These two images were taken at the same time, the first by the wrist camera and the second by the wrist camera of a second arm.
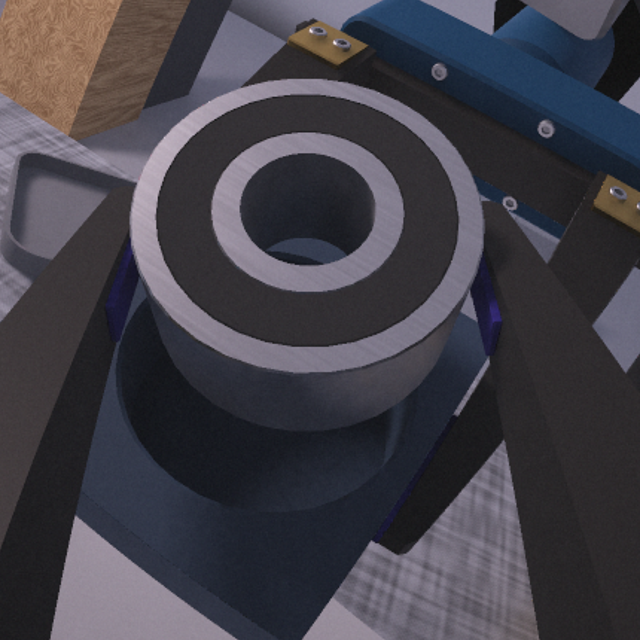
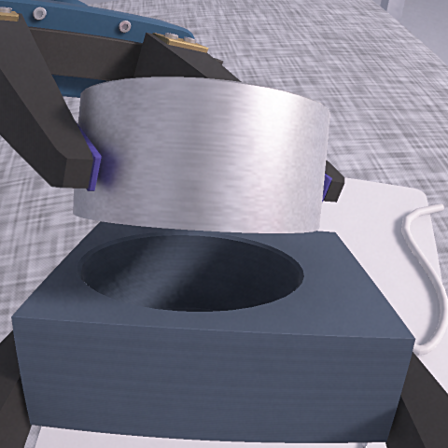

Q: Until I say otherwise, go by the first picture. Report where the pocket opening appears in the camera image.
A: [269, 370]

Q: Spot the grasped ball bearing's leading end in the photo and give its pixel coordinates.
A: [304, 286]

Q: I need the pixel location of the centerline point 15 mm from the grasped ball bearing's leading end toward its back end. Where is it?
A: [306, 234]

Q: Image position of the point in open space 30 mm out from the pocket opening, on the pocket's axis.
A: [289, 256]

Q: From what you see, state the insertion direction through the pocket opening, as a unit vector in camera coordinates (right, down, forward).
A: [-0.18, 0.69, 0.71]

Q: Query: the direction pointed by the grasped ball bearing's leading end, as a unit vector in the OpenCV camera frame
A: [-0.08, 0.59, 0.80]

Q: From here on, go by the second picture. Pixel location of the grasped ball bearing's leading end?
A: [196, 216]

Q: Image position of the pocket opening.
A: [191, 262]

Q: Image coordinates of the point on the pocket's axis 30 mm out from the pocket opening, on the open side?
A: [198, 121]

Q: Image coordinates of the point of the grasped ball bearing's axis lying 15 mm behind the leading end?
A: [202, 137]

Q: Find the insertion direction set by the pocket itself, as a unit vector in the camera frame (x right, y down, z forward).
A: [-0.08, 0.92, 0.38]

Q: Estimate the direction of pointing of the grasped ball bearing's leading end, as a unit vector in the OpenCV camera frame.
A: [-0.08, 0.97, 0.22]

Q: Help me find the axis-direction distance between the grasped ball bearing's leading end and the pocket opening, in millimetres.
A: 12.5

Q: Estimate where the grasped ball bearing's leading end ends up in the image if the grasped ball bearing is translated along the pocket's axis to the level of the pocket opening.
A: [193, 278]

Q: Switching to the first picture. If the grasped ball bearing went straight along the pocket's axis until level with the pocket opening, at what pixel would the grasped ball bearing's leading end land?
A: [295, 329]

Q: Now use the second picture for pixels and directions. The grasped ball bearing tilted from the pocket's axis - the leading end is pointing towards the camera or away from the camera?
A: towards

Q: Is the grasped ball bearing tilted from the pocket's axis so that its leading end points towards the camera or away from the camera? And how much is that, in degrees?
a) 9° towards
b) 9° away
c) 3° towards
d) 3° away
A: a

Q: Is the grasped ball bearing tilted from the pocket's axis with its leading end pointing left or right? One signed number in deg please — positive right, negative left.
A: -1

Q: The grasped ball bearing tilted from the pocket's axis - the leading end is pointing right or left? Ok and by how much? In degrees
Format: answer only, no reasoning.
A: 1° left

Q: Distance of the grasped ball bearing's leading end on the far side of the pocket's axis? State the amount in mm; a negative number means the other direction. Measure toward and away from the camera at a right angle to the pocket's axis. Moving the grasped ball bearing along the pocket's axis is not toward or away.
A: -9.1

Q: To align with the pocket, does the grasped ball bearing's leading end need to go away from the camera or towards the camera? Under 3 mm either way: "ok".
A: away
